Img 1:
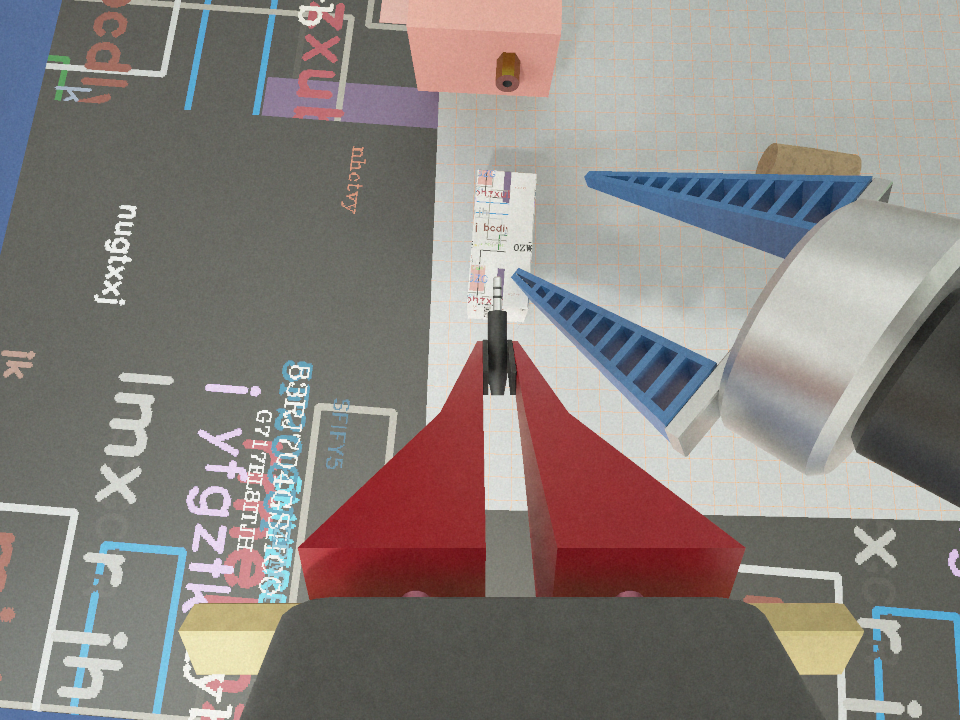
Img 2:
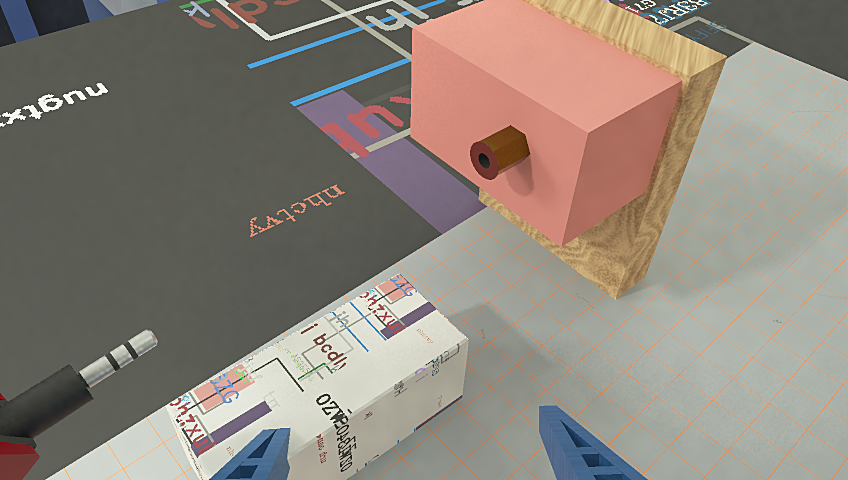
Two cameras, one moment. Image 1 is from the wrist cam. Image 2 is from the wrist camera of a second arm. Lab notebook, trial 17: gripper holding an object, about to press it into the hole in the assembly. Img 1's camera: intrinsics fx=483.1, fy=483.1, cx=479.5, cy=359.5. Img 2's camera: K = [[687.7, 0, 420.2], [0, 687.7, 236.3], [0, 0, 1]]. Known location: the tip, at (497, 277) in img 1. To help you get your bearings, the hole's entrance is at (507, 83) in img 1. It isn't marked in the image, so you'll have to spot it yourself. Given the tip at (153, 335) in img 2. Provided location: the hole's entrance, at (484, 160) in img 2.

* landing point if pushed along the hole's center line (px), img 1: (507, 83)
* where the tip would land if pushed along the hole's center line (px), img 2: (483, 160)
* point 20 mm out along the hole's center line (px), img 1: (505, 127)
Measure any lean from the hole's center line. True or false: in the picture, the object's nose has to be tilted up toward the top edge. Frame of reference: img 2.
False
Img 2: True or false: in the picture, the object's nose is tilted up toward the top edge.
True
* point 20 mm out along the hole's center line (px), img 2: (421, 194)
